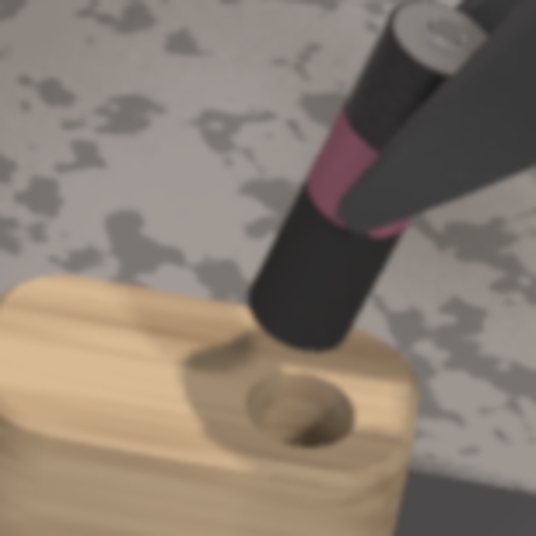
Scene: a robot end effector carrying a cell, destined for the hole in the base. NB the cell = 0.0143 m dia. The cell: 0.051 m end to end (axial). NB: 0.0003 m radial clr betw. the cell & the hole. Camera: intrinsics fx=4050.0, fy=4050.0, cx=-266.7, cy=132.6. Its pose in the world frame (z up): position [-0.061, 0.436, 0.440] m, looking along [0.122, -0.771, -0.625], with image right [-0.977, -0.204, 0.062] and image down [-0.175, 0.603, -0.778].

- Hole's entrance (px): (300, 409)
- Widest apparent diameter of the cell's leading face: 110 px
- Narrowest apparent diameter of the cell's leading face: 69 px
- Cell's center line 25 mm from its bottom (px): (367, 180)
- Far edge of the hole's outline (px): (307, 374)
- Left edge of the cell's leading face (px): (245, 295)
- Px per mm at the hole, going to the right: 7.5
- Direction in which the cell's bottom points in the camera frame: [-0.27, 0.71, 0.65]
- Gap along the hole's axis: 19 mm
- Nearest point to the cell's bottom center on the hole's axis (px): (321, 305)
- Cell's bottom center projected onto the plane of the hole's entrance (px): (276, 419)
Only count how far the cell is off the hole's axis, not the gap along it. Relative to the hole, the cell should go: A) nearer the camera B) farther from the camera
B
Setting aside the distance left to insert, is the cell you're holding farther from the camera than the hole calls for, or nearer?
Nearer
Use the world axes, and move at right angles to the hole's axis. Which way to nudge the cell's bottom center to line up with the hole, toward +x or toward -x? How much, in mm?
3 mm -x
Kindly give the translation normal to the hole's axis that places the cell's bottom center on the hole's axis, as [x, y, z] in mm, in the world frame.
[-3.0, -2.8, 0.0]
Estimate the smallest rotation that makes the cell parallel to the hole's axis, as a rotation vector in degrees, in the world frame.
[1, 13, 0]
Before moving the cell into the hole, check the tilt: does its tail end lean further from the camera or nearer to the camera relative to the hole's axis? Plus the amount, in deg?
1° nearer
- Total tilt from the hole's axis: 13°
